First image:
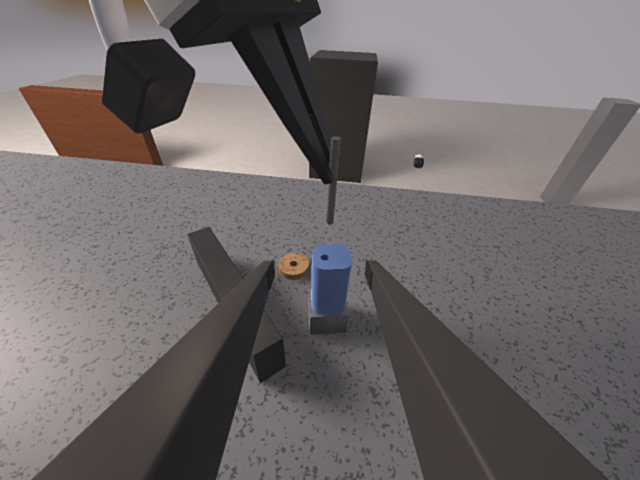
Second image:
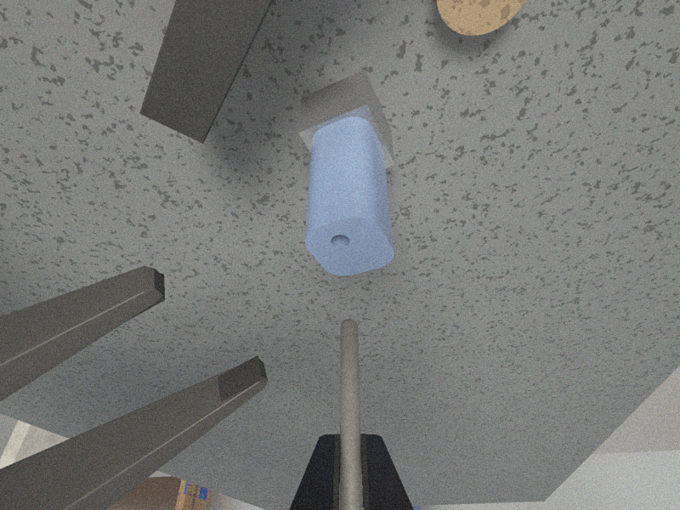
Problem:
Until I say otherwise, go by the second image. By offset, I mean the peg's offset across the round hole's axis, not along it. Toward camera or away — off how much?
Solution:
1 mm away from the camera.
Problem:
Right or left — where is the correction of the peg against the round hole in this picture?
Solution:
Left
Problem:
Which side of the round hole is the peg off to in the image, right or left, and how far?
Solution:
Right, 2 mm
